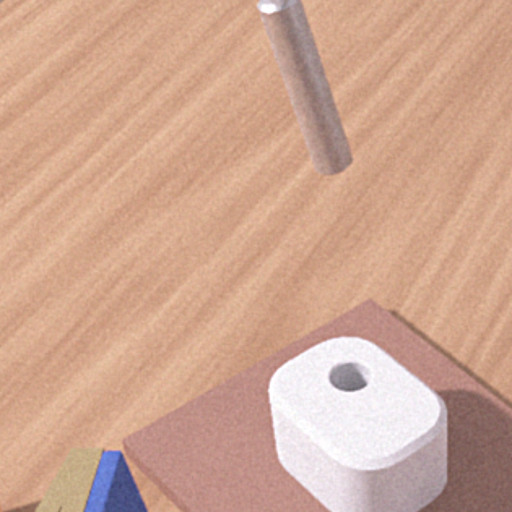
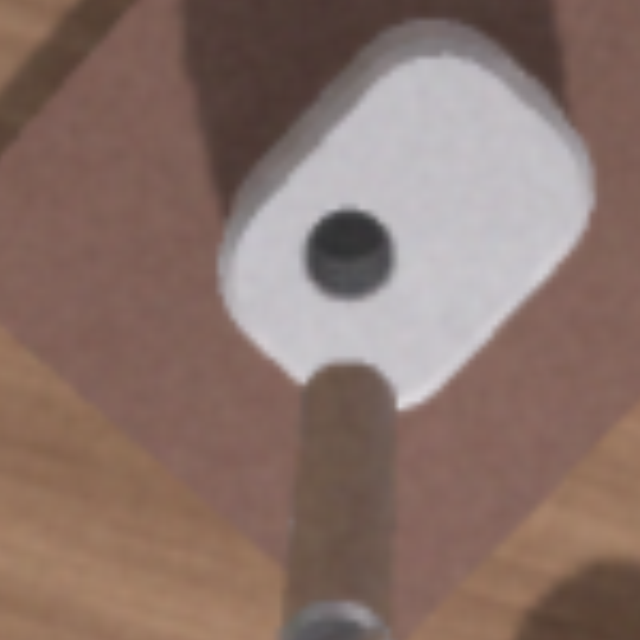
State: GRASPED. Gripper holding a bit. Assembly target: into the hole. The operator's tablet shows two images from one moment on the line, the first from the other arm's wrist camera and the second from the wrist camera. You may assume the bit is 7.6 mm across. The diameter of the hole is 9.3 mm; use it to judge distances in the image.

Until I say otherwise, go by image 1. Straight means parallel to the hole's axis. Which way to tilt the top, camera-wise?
Toward the camera.
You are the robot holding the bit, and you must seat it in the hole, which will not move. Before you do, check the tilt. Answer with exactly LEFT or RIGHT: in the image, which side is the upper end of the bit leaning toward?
LEFT
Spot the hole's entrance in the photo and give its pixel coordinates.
(351, 375)
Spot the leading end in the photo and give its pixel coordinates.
(335, 165)
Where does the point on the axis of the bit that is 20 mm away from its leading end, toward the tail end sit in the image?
(304, 76)
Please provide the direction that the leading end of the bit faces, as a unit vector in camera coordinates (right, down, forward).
[0.17, 0.74, 0.65]
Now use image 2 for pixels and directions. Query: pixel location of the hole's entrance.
(348, 253)
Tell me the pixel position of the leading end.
(348, 398)
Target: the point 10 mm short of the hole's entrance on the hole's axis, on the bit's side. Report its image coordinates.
(348, 274)
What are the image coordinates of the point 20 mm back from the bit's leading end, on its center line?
(341, 529)
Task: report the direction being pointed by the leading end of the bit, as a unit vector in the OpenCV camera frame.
[0.05, -0.50, 0.87]
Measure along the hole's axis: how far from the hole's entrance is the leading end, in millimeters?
57.4 mm
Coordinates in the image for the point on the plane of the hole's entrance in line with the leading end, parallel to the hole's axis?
(348, 254)
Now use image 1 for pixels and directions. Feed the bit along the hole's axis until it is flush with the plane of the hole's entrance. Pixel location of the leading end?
(351, 375)
